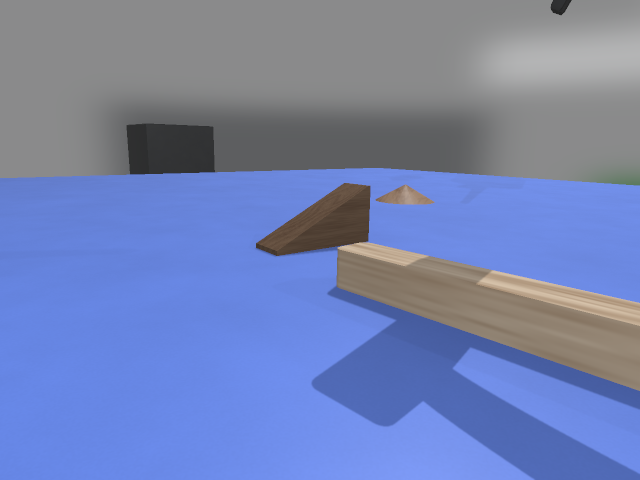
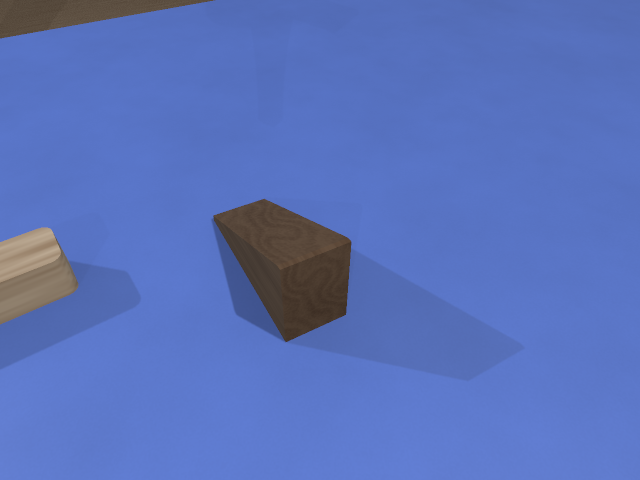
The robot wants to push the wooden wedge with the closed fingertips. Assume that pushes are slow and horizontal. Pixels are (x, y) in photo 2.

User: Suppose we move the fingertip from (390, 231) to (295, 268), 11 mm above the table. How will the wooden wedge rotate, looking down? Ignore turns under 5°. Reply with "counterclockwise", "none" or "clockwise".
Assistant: clockwise
